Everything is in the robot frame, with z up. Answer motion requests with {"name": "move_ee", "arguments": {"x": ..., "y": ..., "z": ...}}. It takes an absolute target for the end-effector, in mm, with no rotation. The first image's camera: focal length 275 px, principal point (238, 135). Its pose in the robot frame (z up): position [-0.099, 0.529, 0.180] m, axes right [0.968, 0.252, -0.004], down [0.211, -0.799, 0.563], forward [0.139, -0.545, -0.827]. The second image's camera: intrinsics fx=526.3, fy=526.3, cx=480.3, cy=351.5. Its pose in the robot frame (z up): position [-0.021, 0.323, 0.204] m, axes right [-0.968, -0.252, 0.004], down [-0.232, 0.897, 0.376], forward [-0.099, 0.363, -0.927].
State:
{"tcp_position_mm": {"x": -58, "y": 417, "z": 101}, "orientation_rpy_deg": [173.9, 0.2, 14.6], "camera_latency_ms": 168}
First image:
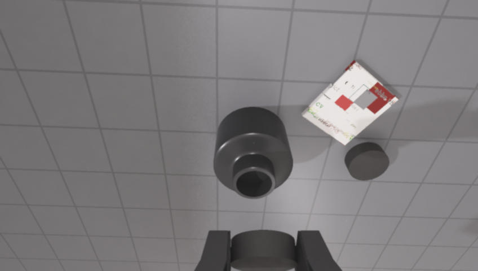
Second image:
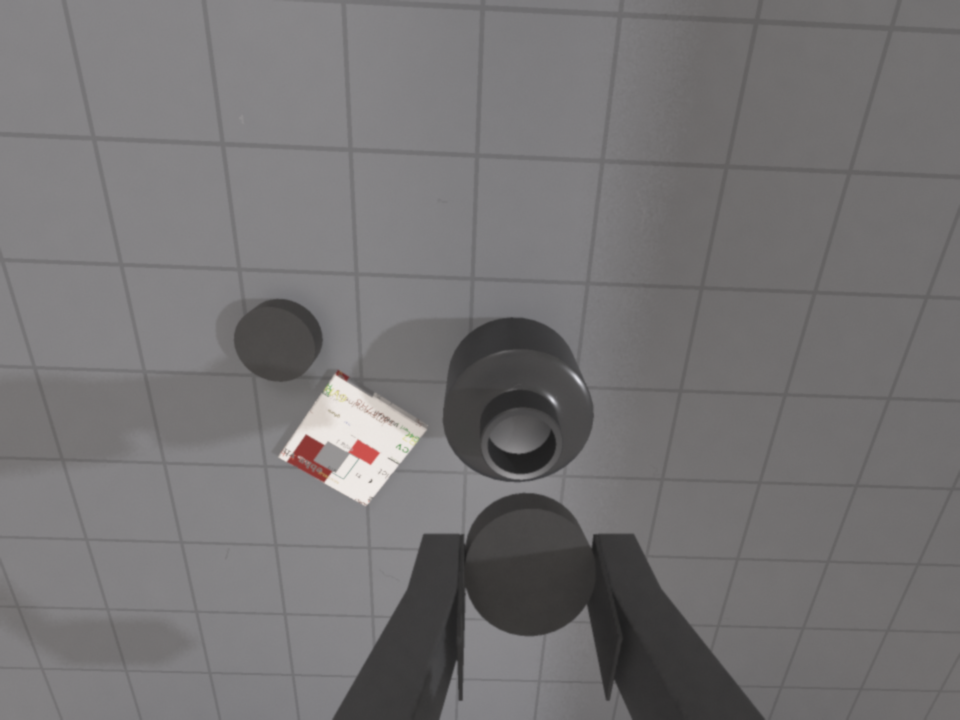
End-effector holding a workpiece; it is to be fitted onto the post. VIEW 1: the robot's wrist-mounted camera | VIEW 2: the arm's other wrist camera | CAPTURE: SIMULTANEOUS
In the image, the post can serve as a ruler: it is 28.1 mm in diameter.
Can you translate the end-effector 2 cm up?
{"name": "move_ee", "arguments": {"x": -58, "y": 417, "z": 121}}
